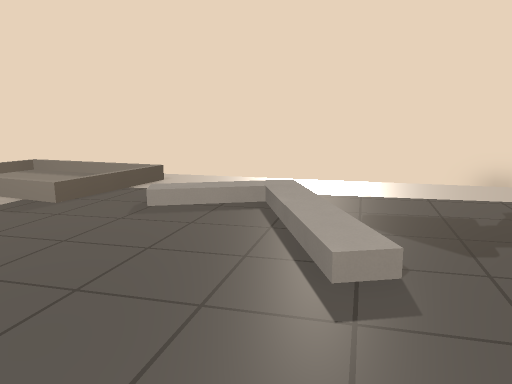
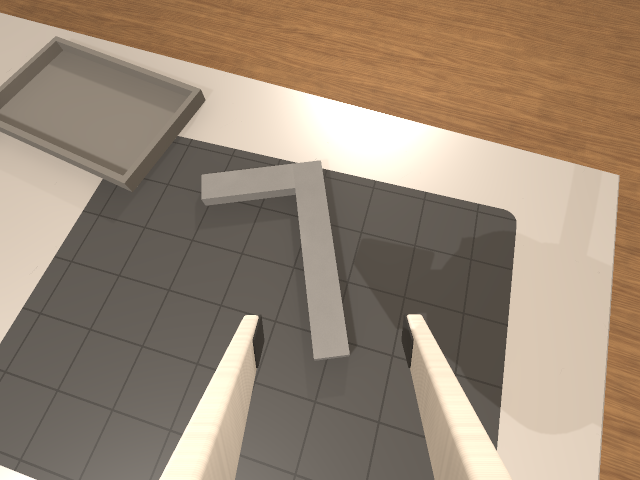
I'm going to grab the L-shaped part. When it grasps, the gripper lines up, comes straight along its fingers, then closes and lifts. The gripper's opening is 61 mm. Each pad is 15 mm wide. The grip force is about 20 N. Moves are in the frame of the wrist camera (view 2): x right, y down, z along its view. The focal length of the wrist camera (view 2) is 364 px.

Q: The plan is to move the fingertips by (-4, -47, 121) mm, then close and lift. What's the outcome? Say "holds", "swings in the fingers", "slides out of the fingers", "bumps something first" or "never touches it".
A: holds
